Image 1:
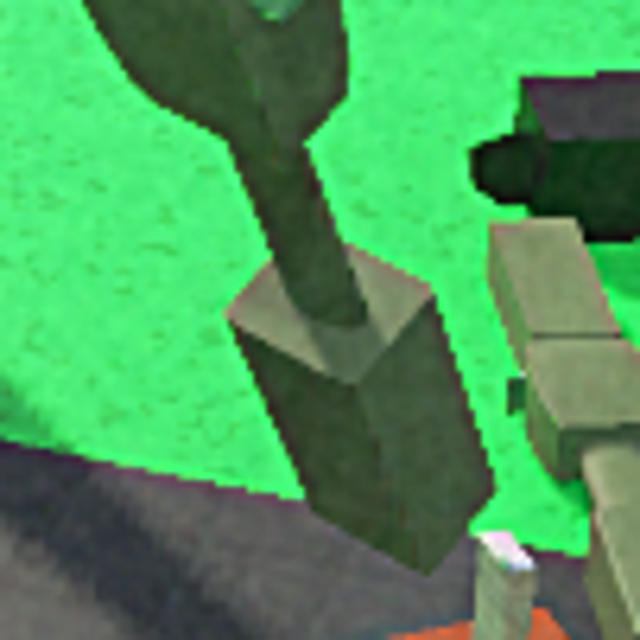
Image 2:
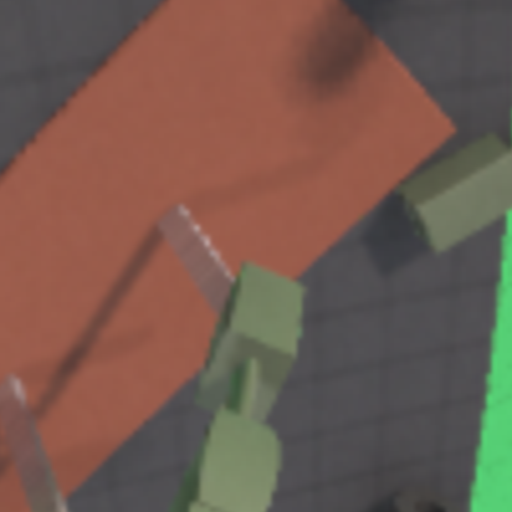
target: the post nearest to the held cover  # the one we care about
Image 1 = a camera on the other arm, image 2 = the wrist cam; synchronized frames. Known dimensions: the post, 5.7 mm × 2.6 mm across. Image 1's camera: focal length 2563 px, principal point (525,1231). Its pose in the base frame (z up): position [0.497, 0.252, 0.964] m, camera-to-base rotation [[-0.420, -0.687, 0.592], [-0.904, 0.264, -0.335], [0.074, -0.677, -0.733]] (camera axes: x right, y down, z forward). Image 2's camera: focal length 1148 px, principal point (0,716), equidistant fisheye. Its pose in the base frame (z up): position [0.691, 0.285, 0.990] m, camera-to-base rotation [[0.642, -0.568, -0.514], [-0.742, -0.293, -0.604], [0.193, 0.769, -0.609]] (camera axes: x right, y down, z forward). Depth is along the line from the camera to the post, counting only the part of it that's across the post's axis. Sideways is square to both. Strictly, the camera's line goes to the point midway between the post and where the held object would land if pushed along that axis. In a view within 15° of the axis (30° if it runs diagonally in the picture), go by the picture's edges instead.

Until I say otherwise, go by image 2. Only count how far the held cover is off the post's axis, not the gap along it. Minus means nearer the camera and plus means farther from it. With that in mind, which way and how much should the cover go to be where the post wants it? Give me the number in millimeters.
+8.1 mm
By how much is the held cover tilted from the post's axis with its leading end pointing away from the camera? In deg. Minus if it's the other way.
+20
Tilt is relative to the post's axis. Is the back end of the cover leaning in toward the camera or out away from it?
toward
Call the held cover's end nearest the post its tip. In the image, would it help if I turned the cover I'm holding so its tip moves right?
No
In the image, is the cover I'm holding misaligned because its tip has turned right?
Yes
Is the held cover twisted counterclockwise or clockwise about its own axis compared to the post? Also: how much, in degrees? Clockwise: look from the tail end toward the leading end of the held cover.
counterclockwise, 26°
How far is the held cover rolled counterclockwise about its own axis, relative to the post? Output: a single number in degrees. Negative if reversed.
+26
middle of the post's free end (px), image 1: (508,546)
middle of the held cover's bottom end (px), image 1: (404,500)
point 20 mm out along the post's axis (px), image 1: (526,317)
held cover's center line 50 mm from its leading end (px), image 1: (220,28)
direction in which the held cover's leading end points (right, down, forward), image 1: [0.19, 0.34, 0.92]
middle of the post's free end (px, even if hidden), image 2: (256,344)
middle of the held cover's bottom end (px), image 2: (258,307)
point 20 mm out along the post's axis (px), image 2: (304,418)
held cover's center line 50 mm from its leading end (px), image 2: (221,483)
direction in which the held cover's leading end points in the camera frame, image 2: [0.27, -0.70, 0.66]
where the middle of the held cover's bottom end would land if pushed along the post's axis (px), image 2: (253,299)
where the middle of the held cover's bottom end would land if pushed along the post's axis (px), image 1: (403,527)
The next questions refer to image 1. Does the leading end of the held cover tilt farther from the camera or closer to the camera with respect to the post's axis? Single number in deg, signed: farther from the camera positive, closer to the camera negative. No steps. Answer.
+23
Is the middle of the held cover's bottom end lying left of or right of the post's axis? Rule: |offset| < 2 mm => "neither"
left
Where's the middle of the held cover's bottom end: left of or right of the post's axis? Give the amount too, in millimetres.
left, 8.7 mm
